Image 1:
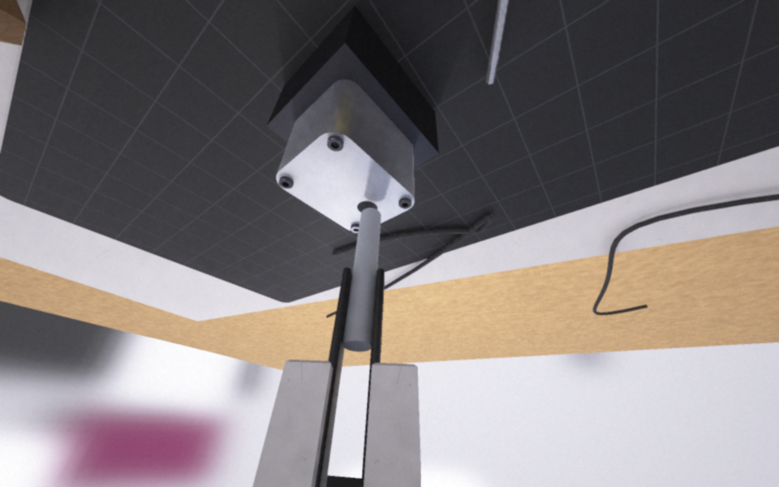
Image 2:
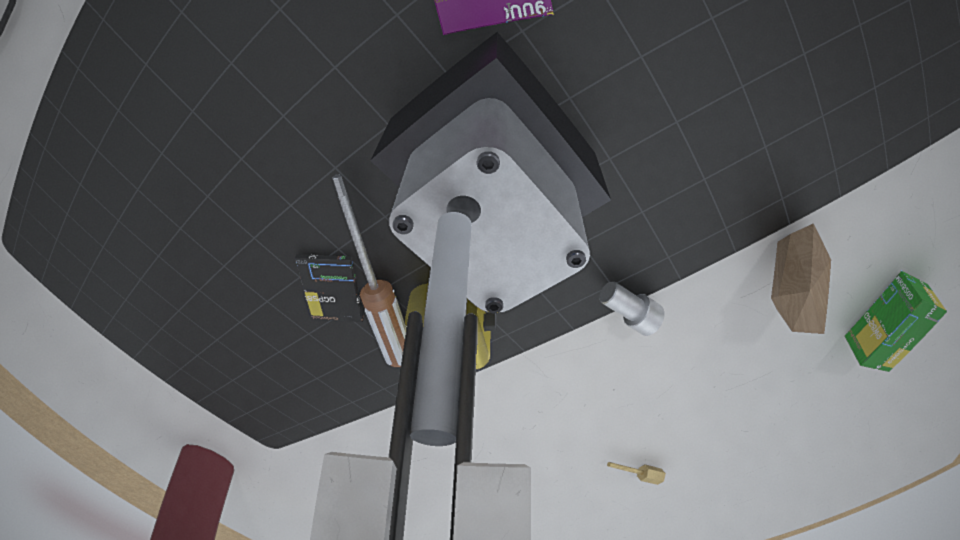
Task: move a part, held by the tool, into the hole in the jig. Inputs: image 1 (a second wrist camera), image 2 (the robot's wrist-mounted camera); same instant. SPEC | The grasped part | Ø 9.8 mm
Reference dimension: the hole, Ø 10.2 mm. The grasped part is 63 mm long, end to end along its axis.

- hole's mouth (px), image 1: x=367, y=207
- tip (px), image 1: x=371, y=215
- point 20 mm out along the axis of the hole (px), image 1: x=364, y=241
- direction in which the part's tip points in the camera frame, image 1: [0.03, -0.76, 0.65]
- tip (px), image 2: x=454, y=224
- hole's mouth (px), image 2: x=463, y=210
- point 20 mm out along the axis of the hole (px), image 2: x=458, y=253
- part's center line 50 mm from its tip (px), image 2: x=438, y=382
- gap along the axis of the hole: 0.0057 m
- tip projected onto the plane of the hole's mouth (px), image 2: x=456, y=213
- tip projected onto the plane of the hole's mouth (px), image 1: x=371, y=206
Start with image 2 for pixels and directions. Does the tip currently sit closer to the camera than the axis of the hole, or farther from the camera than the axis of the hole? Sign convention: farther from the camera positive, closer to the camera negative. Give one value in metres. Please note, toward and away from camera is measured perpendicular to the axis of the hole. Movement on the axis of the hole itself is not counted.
0.0015
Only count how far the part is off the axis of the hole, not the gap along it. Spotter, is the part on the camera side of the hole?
No
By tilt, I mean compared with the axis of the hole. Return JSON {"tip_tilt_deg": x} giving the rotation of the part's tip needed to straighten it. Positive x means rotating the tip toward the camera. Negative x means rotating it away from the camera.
{"tip_tilt_deg": -8}
